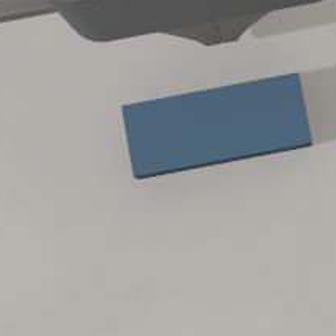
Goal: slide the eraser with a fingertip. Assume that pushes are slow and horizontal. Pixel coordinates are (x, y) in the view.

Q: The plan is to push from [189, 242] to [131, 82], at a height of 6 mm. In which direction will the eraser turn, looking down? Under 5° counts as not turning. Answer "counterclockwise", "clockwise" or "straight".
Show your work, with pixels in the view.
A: In the view, it goes mostly up.
The center of mass is at [217, 126].
The push's line passes left of the center of mass.
Pushing up, left of the center of mass, turns it clockwise.
Answer: clockwise
